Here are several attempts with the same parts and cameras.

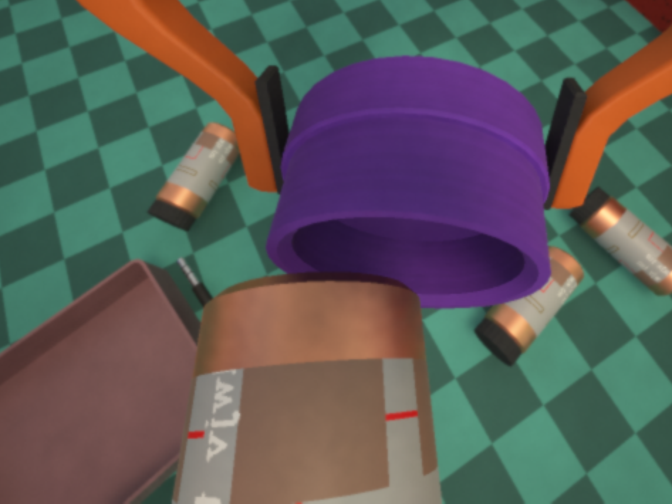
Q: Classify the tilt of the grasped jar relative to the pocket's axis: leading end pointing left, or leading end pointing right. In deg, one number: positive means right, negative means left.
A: -10
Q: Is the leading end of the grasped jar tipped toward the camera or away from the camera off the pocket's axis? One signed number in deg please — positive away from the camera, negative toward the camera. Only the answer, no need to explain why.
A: -1
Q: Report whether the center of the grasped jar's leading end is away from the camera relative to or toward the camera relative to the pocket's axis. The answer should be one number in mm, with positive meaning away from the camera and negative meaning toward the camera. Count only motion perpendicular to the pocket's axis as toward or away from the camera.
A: 6.9

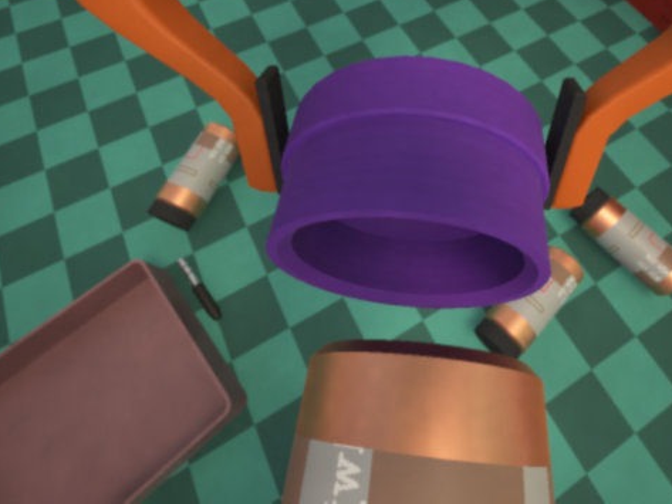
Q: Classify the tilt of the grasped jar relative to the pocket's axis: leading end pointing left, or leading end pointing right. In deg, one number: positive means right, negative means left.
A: 0
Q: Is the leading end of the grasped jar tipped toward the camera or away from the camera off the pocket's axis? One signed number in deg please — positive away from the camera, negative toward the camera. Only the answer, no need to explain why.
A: 0
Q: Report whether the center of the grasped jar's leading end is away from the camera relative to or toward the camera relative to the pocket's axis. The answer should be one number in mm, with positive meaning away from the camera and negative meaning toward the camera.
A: 4.7

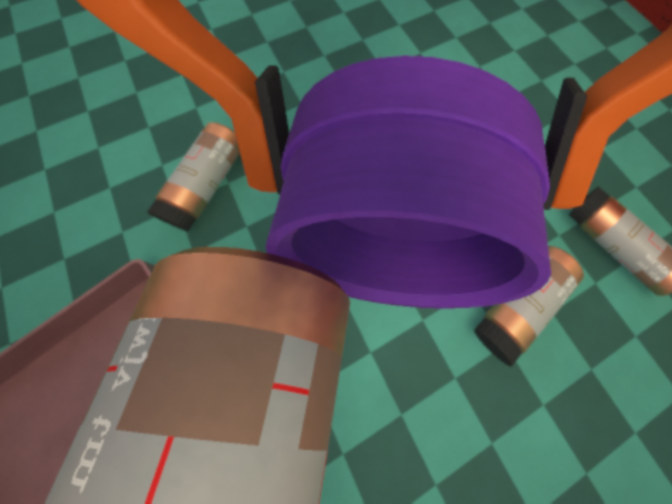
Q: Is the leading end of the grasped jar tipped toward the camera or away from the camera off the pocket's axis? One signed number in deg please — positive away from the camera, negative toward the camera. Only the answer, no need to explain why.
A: 2
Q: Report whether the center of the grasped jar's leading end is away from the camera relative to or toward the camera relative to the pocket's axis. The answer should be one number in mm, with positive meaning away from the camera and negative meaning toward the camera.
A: 16.2
